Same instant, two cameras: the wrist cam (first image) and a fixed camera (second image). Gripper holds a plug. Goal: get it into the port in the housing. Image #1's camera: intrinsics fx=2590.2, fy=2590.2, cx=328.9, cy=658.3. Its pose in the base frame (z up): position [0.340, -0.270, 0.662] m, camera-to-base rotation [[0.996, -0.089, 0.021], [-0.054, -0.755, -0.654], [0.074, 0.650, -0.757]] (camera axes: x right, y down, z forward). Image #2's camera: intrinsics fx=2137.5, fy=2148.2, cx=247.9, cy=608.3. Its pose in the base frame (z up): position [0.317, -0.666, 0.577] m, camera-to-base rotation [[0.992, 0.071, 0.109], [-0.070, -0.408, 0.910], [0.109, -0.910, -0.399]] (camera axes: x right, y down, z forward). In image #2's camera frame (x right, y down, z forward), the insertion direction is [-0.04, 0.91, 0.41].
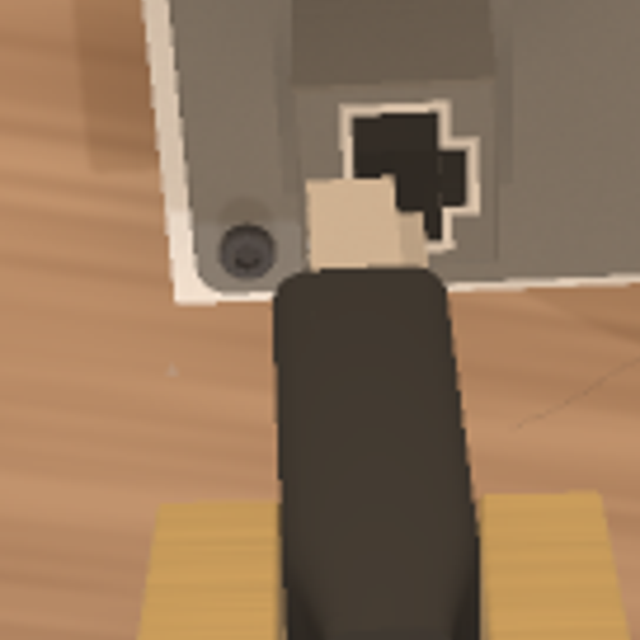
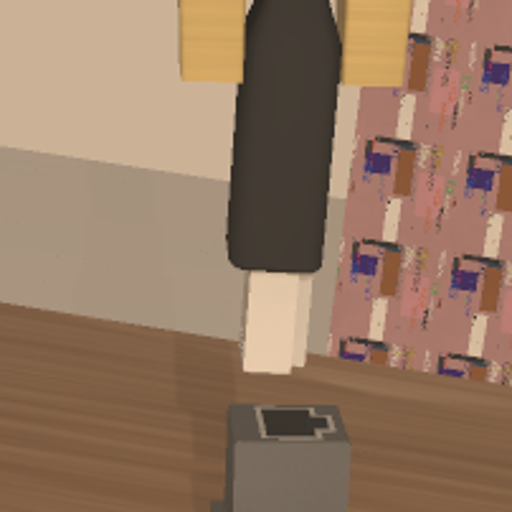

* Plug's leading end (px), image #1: [351, 241]
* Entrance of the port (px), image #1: [397, 179]
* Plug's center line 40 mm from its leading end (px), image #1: [379, 577]
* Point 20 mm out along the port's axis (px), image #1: [403, 317]
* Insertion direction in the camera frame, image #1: [0.00, -0.65, 0.76]
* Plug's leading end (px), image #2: [264, 360]
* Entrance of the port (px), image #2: [288, 422]
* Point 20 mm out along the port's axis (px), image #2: [294, 285]
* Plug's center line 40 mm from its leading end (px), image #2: [288, 72]
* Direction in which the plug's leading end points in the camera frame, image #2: [-0.08, 0.90, 0.43]
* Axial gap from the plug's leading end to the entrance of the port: 9.2 mm
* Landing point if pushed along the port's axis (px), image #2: [261, 422]
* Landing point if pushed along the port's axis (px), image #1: [350, 180]
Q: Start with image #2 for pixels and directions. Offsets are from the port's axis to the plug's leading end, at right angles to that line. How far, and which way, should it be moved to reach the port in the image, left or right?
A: 3.8 mm right
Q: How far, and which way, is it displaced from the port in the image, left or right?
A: 3.8 mm left
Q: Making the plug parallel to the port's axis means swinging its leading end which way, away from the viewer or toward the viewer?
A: Toward
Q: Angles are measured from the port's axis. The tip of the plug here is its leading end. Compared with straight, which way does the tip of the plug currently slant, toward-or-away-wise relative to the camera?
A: Away from the camera
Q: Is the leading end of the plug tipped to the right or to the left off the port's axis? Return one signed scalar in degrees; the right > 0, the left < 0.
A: -2
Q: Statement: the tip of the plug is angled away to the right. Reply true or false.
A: false
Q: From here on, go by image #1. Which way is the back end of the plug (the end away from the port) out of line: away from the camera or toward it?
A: Away from the camera
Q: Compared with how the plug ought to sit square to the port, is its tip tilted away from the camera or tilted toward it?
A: Toward it
